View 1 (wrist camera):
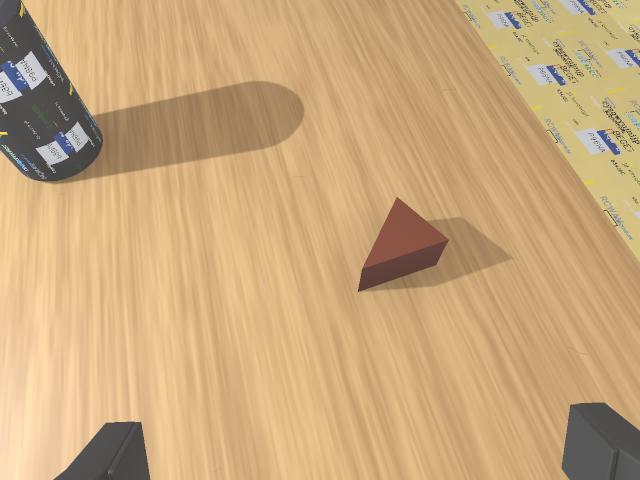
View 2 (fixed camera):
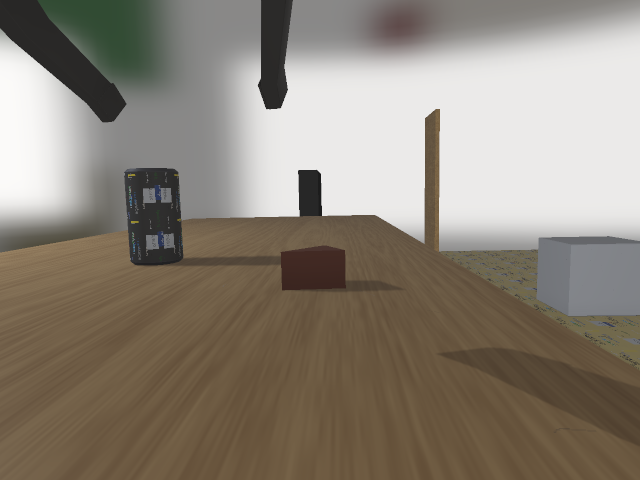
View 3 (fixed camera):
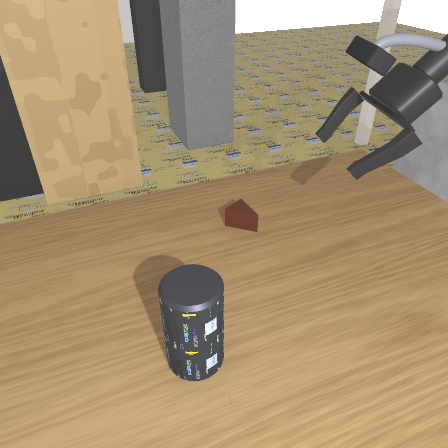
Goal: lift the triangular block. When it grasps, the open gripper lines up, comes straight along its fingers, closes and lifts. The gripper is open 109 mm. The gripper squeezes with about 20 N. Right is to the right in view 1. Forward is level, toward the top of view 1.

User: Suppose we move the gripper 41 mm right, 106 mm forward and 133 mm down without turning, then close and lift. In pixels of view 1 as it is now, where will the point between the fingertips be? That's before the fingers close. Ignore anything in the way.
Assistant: (399, 281)

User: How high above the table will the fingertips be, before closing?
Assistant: 11 mm

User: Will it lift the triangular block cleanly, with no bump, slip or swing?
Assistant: Yes.

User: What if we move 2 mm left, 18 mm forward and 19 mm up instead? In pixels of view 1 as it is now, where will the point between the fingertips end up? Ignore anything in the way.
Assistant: (353, 357)
